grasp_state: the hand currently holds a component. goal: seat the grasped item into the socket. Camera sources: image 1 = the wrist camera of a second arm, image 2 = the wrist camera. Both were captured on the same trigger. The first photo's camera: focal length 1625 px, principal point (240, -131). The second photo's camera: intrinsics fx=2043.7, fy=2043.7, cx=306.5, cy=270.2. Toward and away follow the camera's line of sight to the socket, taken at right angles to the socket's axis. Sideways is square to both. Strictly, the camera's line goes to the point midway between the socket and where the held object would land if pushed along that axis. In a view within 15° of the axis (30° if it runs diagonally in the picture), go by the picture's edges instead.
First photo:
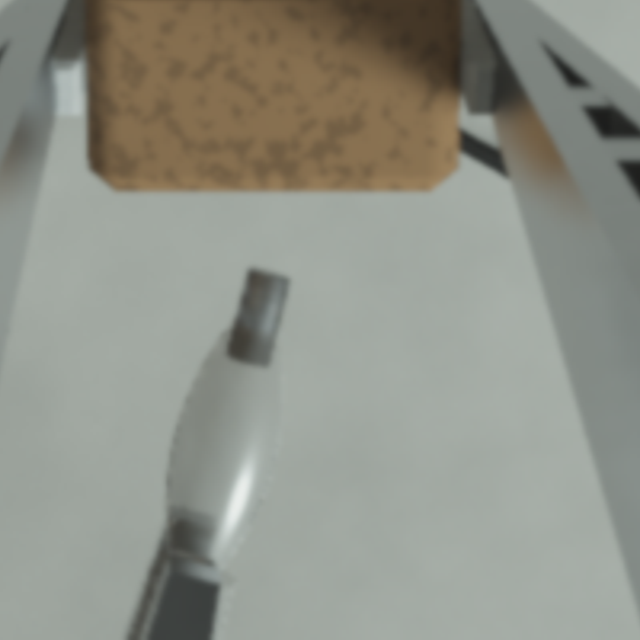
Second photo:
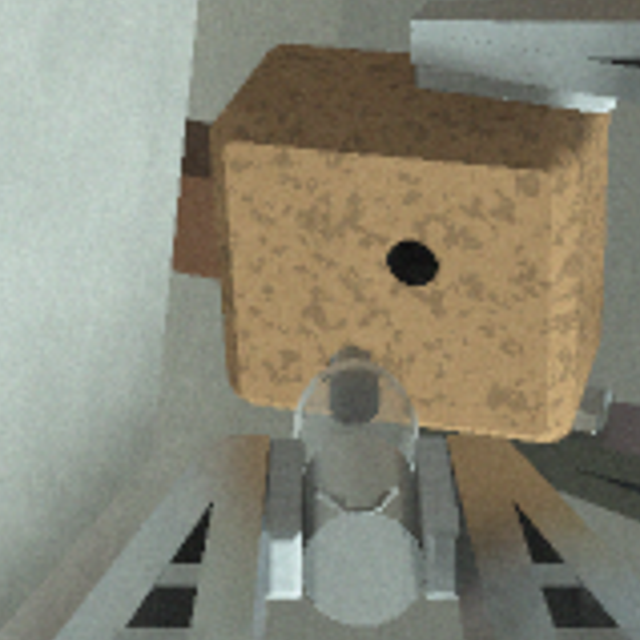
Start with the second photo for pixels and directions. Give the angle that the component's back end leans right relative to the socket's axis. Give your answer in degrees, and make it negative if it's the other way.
9
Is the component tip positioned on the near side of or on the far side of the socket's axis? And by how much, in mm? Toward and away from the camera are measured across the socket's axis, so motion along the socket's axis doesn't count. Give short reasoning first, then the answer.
The second photo: tip at (352, 369), socket at (412, 263)
The first photo: tip at (269, 273), socket at (235, 144)
Let g be the gap along the axis, d the offset away from the second photo's camera, and s the offset to the right in the second photo
s ≈ -0.4 mm
In the second photo it looks 9.5 mm out along the axis: 0.54 g + 0.84 d = 9.5
In the first photo it looks 11.1 mm out along the axis: 0.95 g - 0.13 d + 0.3 s = 11.1
Solving: g = 12.3 mm, d = 3.4 mm
Answer: 3.4 mm to the far side
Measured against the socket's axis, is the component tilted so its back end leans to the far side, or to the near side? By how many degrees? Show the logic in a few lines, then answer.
Tip at (352, 369)
30 mm back along its center line: (359, 511)
If it were straight, that would be at (229, 608)
The difference has a component of 122.2 px to the near side
At about 11.58 px/mm, that's 122.2 / 11.58 = 10.6 mm
Its back end leans asin(10.6 / 30) = 21° that way, so its tip points to the far side
Answer: 21 degrees to the near side
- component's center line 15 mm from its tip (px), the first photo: (225, 446)
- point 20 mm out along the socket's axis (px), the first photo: (235, 365)
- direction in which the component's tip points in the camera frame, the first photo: [0.26, -0.96, 0.13]
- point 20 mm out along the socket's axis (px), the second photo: (346, 393)
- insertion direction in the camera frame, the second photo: [0.29, -0.49, 0.83]
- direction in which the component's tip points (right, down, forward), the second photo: [0.01, -0.26, 0.97]
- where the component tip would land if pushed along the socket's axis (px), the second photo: (392, 292)
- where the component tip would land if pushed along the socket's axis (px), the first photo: (270, 137)
